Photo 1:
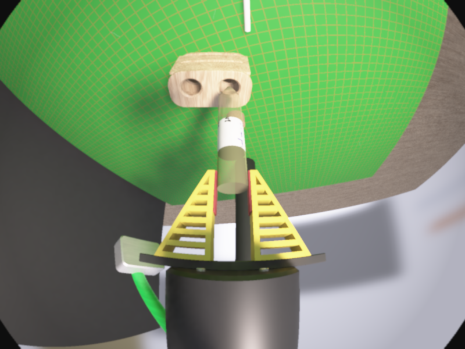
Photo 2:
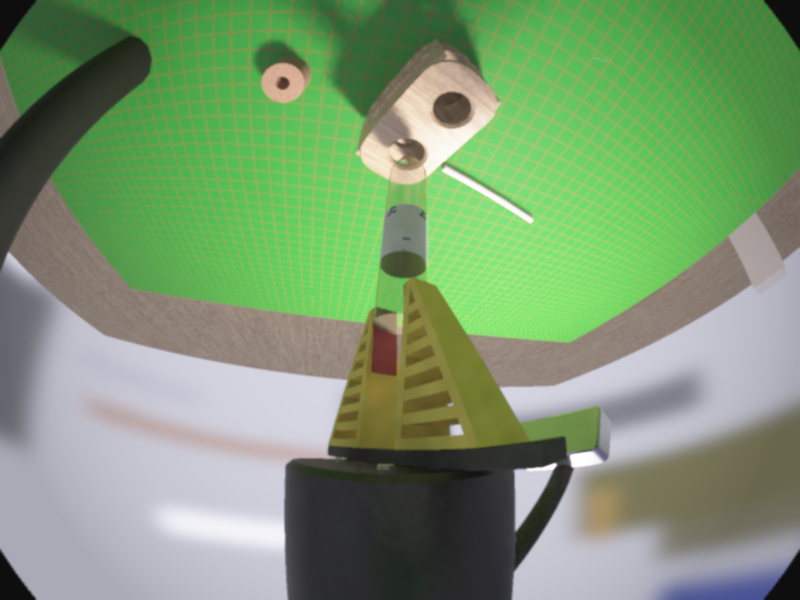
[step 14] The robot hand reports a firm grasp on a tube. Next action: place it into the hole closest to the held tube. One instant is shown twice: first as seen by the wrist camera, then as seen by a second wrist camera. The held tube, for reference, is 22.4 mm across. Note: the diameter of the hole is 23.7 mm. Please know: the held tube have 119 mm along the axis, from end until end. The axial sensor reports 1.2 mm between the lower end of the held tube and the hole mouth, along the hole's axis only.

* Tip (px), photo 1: [228, 88]
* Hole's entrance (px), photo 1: [229, 88]
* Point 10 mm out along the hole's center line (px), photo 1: [228, 93]
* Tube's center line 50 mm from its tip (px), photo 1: [230, 118]
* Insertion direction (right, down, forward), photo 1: [-0.01, -0.88, 0.47]
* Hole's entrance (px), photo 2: [407, 154]
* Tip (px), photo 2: [409, 156]
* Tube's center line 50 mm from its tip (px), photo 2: [406, 206]
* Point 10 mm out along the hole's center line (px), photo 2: [407, 162]
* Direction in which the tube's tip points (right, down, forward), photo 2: [0.05, -0.88, 0.47]
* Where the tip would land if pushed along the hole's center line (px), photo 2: [409, 155]
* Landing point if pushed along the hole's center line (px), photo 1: [228, 87]
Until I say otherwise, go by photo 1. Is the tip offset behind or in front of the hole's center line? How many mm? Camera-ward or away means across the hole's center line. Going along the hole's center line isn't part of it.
In front, 1.1 mm
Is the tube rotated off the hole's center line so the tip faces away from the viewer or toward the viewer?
Toward
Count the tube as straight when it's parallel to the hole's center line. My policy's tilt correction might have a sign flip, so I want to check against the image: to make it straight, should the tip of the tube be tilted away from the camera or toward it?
The tip should be tilted away from the camera.
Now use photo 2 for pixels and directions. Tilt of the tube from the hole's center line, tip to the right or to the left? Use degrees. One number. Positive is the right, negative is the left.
2.4
